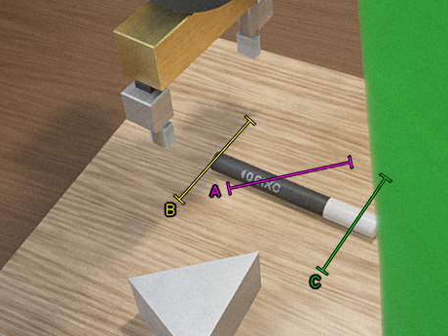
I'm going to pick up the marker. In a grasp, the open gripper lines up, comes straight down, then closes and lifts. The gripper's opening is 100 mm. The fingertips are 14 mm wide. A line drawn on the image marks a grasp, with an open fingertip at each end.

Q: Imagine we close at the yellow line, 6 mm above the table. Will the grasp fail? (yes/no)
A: no
